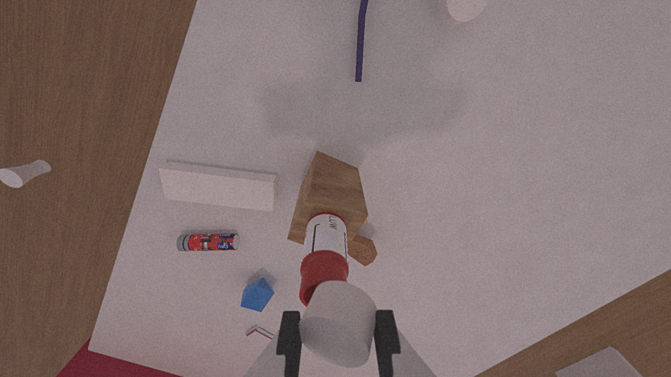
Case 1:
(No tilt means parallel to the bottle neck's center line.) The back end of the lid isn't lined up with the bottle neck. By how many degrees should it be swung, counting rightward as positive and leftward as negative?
+19°

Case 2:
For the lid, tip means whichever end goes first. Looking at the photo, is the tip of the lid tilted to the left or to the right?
To the right.

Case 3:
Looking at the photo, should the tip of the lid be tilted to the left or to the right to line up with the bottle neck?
To the left.

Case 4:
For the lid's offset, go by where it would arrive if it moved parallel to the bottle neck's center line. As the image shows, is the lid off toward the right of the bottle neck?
Yes

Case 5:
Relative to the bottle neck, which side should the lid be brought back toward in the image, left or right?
Left

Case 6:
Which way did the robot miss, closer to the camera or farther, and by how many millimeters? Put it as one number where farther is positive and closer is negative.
-14.6 mm

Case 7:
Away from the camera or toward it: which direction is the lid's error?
Toward the camera.
